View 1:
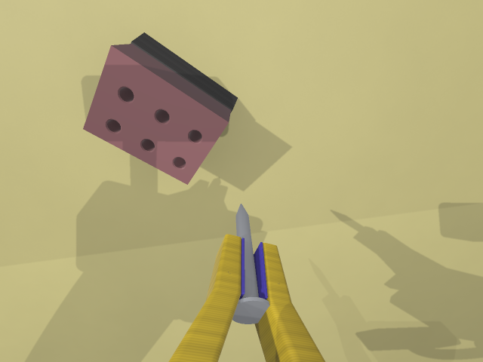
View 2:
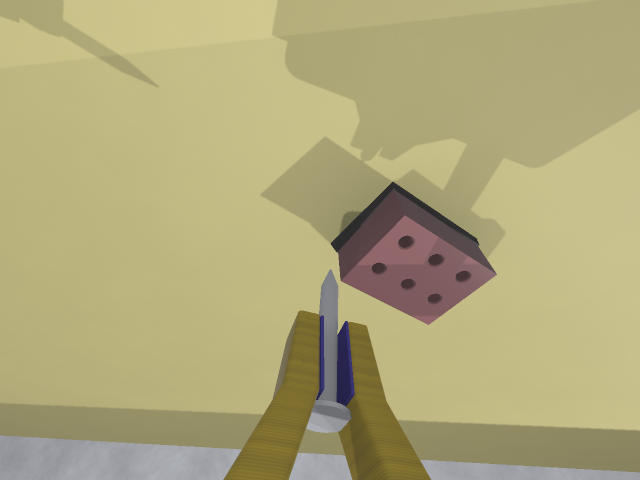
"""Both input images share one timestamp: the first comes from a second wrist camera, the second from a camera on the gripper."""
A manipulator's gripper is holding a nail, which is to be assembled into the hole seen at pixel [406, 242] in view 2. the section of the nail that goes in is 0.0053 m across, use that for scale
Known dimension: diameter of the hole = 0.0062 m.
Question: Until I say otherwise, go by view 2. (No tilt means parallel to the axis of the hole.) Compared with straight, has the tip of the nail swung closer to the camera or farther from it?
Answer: farther

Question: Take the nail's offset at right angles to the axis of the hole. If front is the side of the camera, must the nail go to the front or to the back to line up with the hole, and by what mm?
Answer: To the back, 15.5 mm.

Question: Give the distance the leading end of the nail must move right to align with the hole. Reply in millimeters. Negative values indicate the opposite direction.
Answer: 28.7

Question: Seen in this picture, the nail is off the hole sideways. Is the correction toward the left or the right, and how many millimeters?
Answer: Toward the right, 28.7 mm
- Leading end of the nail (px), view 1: (241, 204)
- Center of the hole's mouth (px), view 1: (179, 163)
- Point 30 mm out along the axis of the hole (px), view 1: (162, 197)
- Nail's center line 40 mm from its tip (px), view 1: (248, 288)
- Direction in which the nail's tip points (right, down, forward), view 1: [-0.06, -0.54, 0.84]
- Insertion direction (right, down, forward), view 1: [0.01, -0.52, 0.85]
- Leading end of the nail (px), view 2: (330, 270)
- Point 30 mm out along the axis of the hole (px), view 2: (426, 297)
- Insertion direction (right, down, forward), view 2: [-0.01, -0.60, 0.80]
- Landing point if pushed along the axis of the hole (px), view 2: (328, 228)
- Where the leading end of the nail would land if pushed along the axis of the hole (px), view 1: (241, 176)

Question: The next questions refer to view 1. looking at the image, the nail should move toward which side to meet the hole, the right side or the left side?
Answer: the left side

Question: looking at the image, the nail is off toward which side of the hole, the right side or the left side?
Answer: the right side
